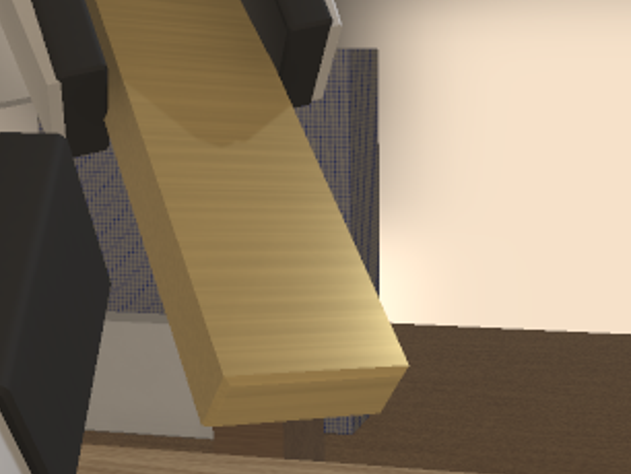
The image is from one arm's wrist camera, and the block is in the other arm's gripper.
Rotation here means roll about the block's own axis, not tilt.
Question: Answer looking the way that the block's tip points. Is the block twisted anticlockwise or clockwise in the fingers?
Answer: Anticlockwise
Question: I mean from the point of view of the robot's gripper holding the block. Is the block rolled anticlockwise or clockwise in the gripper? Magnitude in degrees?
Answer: 18° anticlockwise
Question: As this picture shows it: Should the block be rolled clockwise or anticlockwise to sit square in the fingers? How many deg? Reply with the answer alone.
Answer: 18° anticlockwise
